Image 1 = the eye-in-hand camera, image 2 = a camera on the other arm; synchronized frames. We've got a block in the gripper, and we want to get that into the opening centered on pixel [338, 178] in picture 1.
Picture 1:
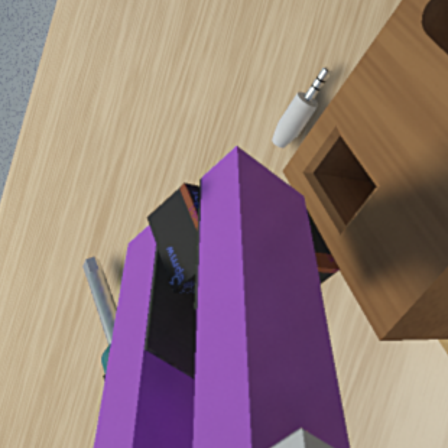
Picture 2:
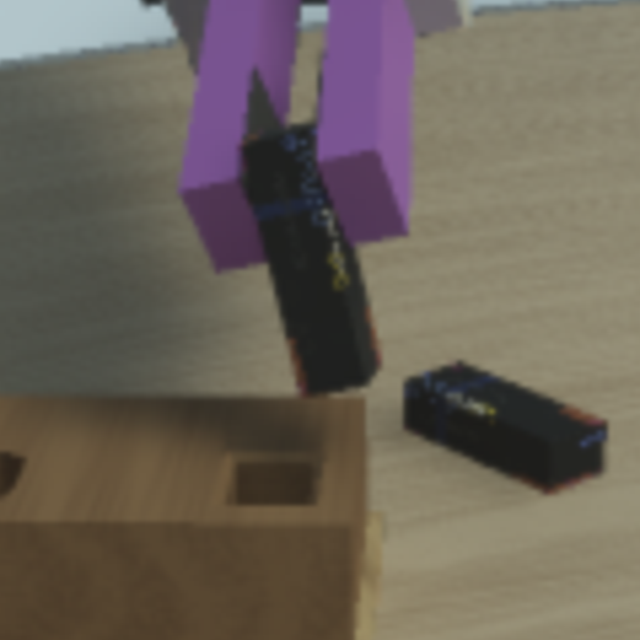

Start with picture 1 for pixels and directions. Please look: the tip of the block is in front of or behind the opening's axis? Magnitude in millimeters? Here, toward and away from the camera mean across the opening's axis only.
in front, 2.7 mm
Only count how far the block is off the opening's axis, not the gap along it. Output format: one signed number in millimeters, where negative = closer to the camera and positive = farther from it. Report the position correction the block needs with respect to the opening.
2.7
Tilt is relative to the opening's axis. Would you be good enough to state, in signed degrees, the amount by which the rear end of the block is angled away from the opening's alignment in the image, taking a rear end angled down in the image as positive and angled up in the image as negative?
-3°
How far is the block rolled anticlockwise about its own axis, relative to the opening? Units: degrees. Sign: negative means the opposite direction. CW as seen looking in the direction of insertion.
-7
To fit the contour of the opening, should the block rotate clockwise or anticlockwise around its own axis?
anticlockwise
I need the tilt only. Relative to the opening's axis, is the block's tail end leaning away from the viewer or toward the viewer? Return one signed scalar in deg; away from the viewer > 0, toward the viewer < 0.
-15
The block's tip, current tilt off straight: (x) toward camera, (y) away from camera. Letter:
y
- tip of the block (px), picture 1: [305, 252]
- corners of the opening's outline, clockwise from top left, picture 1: [335, 134], [372, 185], [341, 225], [308, 172]
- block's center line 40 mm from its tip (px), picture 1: [200, 238]
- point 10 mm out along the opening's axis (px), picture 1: [310, 174]
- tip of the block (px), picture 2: [342, 381]
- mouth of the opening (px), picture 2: [270, 477]
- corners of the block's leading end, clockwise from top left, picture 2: [319, 375], [383, 364], [367, 387], [300, 399]
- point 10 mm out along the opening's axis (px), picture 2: [267, 425]
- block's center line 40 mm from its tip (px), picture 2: [290, 165]
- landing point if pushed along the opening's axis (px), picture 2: [344, 443]
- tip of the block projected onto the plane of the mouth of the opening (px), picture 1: [340, 254]
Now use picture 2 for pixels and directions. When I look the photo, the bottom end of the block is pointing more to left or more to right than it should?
right
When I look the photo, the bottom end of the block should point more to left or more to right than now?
left
